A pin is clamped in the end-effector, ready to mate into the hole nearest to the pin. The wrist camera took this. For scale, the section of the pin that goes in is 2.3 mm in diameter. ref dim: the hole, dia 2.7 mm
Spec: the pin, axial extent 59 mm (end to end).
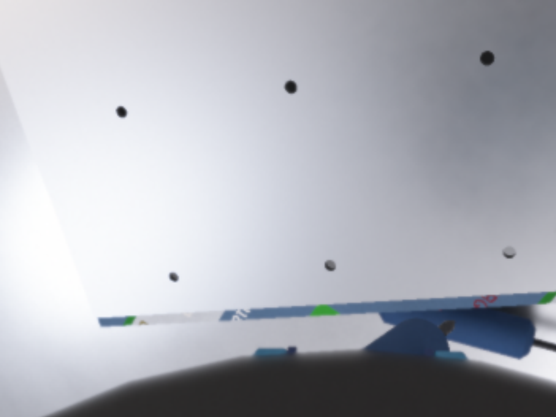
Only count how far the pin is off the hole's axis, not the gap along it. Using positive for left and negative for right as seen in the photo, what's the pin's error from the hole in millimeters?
+6.8 mm

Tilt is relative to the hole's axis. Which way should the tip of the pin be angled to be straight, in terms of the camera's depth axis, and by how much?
Toward the camera, 10°

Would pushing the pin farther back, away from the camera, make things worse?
Yes

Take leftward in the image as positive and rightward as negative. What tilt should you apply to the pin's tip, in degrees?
13°
